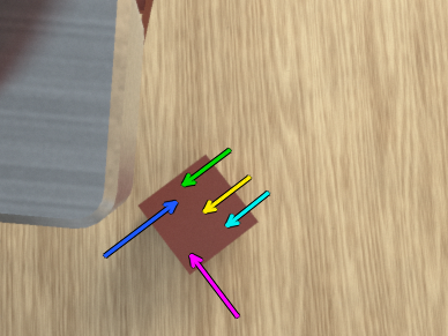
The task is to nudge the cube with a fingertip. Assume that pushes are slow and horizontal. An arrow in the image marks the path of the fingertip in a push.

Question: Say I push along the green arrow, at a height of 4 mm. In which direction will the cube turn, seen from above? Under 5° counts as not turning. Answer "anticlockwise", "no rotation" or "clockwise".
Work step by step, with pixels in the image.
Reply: The push goes from (229, 150) to (184, 184).
In the image, it goes mostly left.
The center of mass is at (196, 216).
The push's line passes above the center of mass.
Pushing left, above the center of mass, turns it counterclockwise.
Answer: anticlockwise
